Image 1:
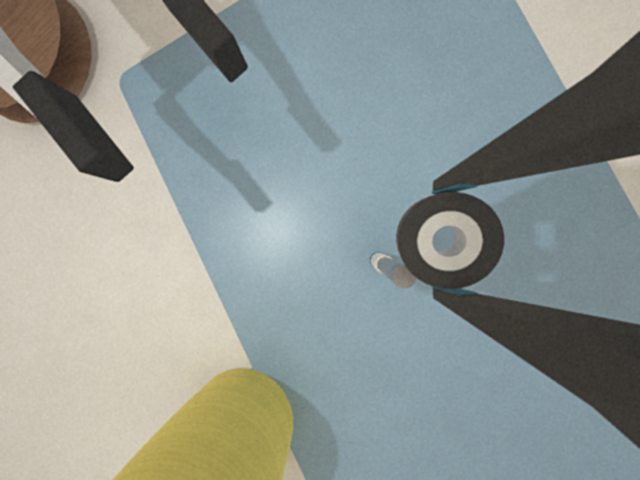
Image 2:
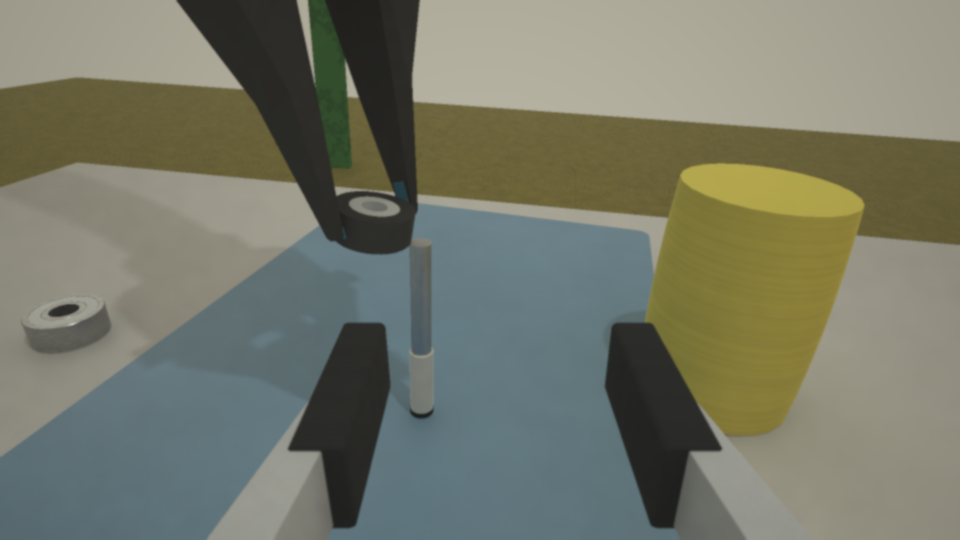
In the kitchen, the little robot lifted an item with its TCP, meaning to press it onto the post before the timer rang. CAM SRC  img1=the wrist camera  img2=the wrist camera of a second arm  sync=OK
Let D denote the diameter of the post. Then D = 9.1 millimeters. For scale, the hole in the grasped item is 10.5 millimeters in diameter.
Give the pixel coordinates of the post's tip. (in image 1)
[404, 277]
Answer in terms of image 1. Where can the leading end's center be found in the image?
[440, 237]
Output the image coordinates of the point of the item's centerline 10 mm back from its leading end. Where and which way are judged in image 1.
[446, 240]
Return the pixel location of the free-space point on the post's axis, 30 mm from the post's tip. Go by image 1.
[426, 290]
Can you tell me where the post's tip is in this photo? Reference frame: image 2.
[420, 242]
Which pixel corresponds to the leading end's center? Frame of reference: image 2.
[371, 237]
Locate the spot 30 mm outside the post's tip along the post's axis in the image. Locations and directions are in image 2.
[420, 172]
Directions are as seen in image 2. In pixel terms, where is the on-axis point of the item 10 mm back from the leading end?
[373, 214]
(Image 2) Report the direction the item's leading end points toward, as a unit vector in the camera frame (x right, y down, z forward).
[-0.19, 0.88, 0.44]
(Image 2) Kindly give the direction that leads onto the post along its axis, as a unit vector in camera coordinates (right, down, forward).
[-0.04, 0.90, 0.44]
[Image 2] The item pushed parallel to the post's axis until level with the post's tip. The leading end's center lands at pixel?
[371, 244]
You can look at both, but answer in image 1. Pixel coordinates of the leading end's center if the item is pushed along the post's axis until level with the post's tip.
[437, 237]
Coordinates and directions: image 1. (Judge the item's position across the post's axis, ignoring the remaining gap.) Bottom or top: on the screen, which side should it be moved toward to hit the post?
bottom
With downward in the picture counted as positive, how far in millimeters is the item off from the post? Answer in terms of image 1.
-15.4 mm
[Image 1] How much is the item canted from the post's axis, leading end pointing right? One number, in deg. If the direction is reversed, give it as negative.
7
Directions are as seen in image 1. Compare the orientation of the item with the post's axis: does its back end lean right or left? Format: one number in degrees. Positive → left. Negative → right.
7
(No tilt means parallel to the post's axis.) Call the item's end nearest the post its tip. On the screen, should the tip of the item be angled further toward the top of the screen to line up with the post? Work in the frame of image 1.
No
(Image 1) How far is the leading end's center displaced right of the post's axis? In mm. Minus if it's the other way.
12.5
